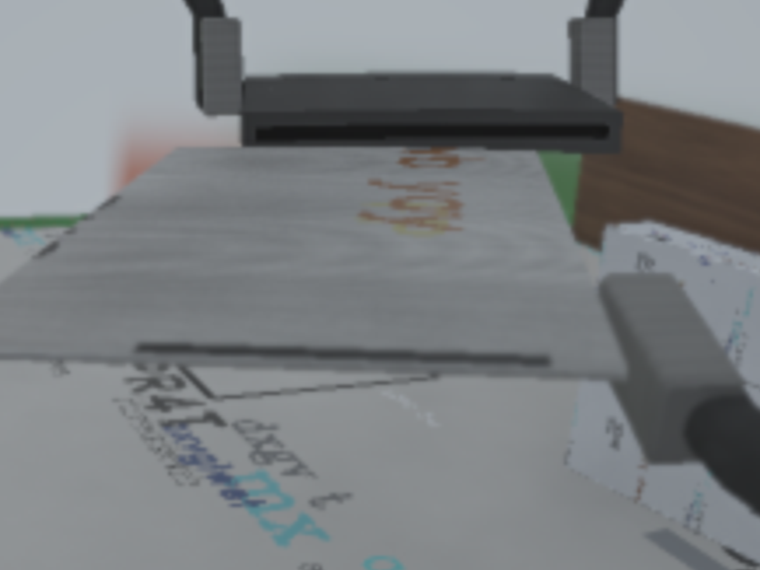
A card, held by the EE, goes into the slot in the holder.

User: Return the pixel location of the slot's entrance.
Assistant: (436, 131)
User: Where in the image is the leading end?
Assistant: (354, 149)
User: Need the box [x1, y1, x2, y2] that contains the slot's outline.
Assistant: [256, 125, 608, 141]
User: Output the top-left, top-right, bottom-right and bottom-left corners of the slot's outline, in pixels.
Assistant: (256, 127), (608, 125), (607, 139), (256, 141)
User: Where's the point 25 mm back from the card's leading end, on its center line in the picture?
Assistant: (337, 185)
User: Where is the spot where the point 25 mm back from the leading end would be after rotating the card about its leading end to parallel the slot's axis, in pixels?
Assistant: (370, 189)
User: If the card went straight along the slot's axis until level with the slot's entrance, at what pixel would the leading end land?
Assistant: (352, 143)
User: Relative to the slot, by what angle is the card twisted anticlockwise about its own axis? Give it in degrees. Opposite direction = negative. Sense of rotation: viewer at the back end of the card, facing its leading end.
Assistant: 0
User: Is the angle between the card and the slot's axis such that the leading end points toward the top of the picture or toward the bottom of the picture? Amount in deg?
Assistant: 1° down
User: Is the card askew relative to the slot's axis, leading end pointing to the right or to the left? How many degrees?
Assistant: 10° right
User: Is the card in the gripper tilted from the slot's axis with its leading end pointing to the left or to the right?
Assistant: Right
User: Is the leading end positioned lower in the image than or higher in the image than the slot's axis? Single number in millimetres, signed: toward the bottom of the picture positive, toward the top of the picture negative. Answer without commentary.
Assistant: 2
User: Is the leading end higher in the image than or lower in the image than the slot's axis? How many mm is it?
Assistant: 2 mm lower
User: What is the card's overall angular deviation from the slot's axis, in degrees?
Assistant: 10
